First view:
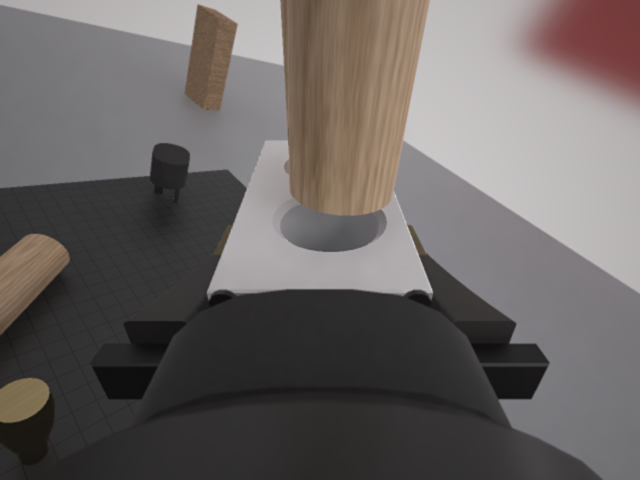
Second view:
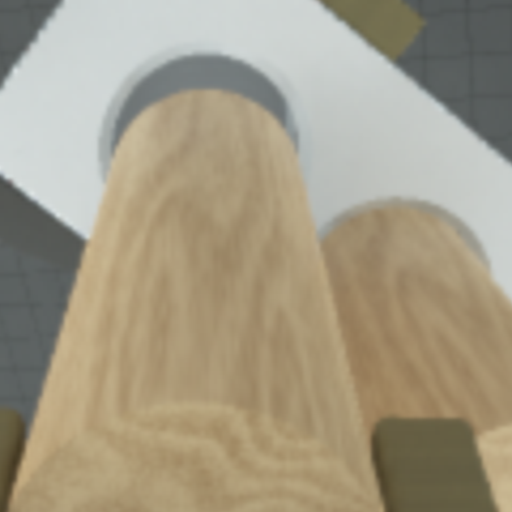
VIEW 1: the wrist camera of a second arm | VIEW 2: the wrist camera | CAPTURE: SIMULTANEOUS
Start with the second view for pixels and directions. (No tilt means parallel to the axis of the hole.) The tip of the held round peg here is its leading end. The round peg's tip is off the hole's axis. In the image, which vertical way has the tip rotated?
Up
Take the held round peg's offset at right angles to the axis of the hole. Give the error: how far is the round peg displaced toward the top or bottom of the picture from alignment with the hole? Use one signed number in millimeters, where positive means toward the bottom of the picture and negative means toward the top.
+4 mm
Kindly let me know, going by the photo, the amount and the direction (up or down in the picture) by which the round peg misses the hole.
Down, 4 mm
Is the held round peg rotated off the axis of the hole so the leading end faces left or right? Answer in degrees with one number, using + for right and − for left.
2
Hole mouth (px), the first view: [329, 217]
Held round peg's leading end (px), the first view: [340, 188]
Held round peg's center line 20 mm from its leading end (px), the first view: [347, 117]
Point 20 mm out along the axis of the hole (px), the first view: [330, 152]
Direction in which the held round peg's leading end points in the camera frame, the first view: [-0.04, 0.81, 0.58]
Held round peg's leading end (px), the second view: [205, 188]
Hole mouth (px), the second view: [205, 153]
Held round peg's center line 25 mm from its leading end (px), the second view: [204, 230]
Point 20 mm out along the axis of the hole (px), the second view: [209, 177]
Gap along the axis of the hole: 0.8 cm
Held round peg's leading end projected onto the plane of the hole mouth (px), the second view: [204, 177]
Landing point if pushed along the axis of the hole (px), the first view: [339, 213]
